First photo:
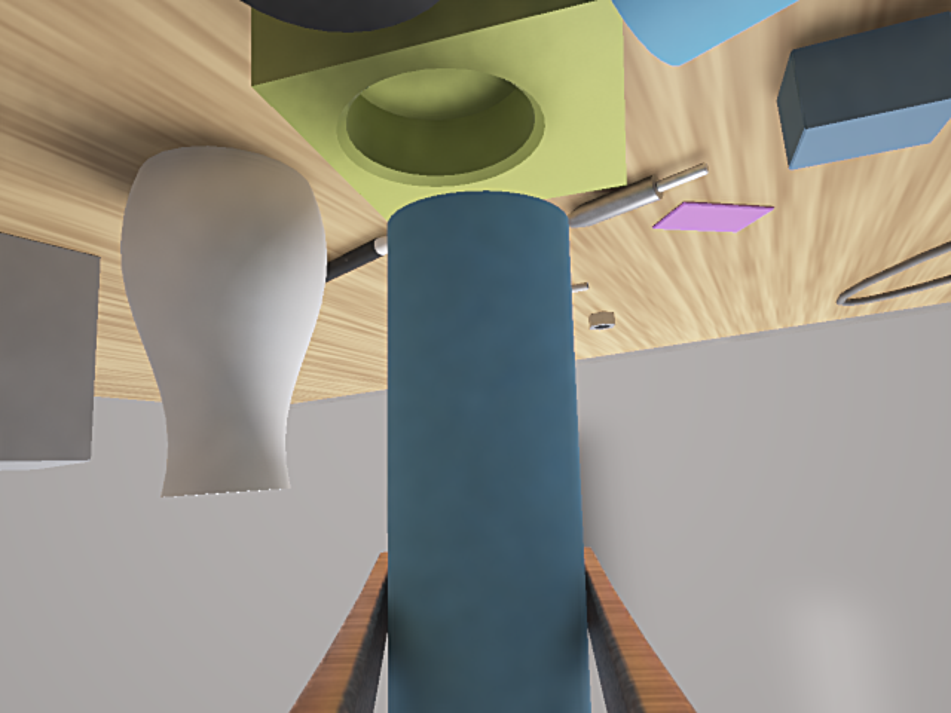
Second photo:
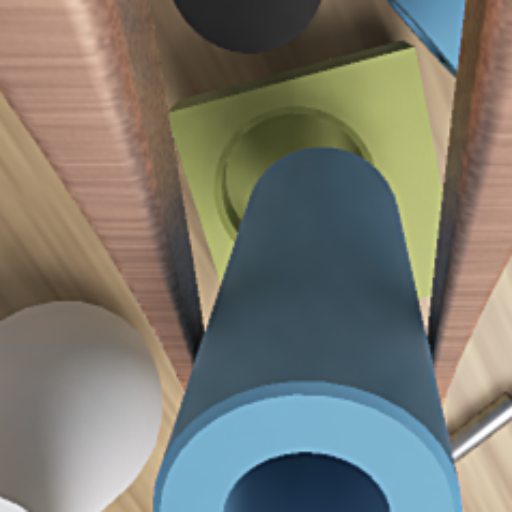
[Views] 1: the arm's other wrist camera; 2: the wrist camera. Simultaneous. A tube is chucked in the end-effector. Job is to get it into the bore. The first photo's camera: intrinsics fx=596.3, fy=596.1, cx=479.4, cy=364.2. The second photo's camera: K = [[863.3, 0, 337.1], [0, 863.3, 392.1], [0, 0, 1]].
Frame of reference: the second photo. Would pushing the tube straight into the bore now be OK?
No. Swing the tube's back end 2.7 degrees to the right and 2.4 degrees toward the top of the picture, pivoting on its tip. Shift the tube 6.5 mm to the left and 4.0 mm toward the top of the picture. Then guide it straight in.
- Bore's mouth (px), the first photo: [442, 137]
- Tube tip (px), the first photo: [477, 229]
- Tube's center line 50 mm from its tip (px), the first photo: [483, 457]
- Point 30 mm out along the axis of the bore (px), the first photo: [450, 266]
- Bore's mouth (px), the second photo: [296, 192]
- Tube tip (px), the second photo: [322, 225]
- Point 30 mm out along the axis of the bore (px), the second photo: [297, 219]
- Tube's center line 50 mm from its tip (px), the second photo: [318, 298]
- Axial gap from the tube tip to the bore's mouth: 20.3 mm
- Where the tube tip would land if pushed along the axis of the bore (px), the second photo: [320, 206]
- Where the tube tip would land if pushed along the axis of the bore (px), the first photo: [471, 145]
